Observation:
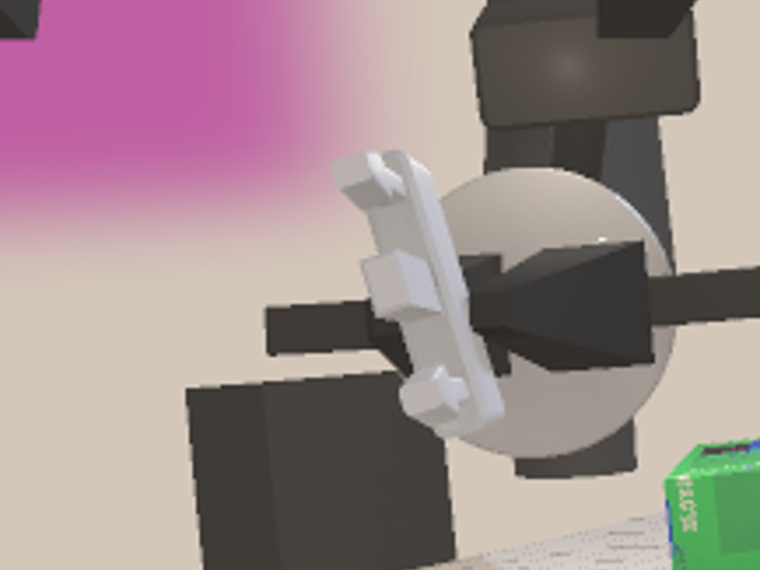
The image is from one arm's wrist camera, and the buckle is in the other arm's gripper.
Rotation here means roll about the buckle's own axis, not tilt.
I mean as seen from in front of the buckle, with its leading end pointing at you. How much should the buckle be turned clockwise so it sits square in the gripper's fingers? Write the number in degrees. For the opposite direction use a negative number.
+13

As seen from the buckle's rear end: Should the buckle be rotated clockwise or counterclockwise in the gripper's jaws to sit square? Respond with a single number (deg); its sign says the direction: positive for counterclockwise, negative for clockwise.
+13

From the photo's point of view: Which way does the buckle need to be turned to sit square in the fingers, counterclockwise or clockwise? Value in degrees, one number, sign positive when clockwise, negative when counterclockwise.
+13

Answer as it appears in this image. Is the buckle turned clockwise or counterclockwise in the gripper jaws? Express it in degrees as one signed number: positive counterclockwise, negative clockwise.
+13
